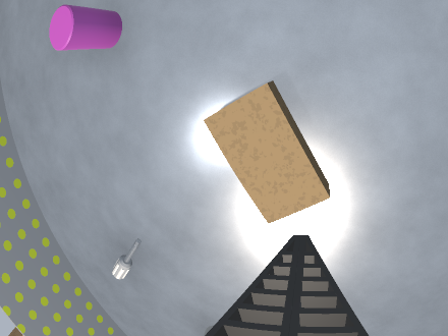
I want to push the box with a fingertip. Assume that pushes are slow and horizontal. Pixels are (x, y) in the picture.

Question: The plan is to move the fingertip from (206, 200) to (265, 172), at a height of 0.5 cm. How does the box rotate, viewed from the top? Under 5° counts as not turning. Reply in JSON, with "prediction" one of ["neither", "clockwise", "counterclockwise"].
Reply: {"prediction": "counterclockwise"}

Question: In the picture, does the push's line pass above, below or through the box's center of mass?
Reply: Below it

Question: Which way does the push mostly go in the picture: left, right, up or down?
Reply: right
